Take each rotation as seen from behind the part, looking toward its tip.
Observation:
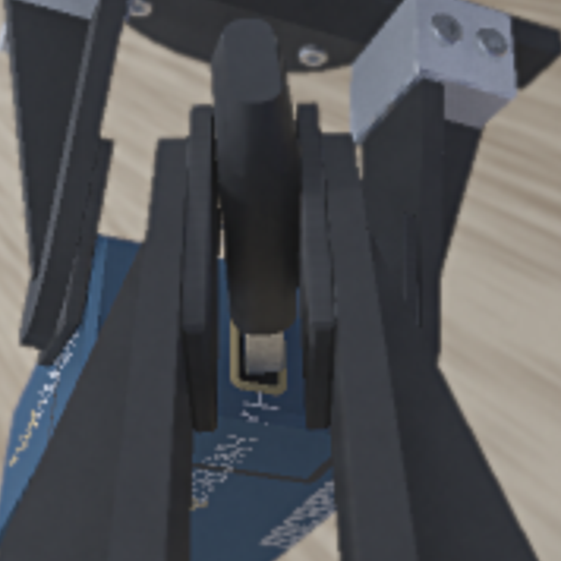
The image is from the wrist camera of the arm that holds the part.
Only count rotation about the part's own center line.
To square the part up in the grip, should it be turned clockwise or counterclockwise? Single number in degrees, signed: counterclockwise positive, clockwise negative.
-5
